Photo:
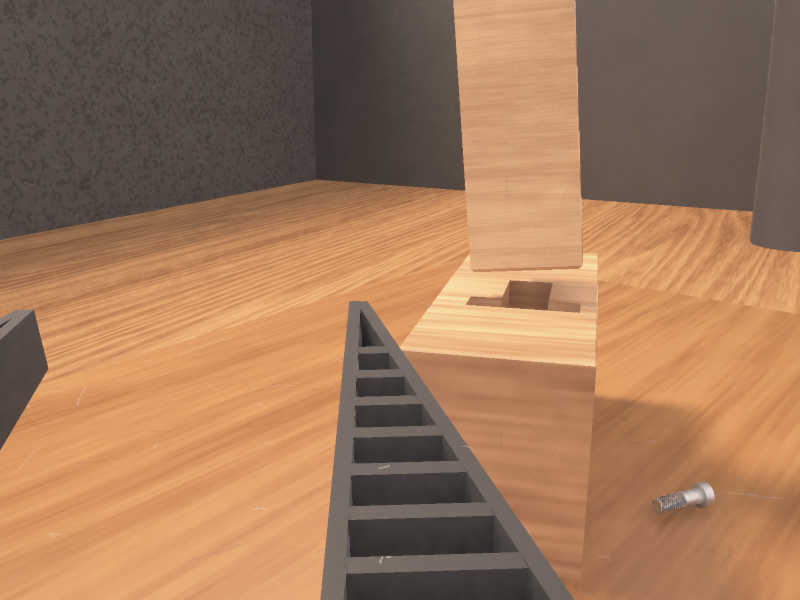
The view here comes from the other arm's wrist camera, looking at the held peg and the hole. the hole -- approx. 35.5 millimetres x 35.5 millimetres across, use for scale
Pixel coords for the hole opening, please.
[526, 294]
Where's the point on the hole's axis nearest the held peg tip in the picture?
[528, 263]
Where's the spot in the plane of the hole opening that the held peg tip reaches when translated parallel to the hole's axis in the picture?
[528, 290]
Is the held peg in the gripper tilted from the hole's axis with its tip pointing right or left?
right
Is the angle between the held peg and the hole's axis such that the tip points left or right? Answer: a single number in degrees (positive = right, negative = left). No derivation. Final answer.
5
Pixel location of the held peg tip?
[530, 260]
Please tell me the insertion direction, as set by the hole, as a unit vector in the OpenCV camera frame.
[0.00, 0.96, 0.27]
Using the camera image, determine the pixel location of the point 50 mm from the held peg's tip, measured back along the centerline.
[523, 107]
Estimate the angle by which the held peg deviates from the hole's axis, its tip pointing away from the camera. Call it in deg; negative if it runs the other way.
-2
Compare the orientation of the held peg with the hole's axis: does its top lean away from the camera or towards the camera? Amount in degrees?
away, 2°
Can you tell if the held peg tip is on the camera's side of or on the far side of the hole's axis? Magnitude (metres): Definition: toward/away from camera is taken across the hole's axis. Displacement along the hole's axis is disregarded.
far side, 0.0051 m
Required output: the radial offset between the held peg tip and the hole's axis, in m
0.0051 m
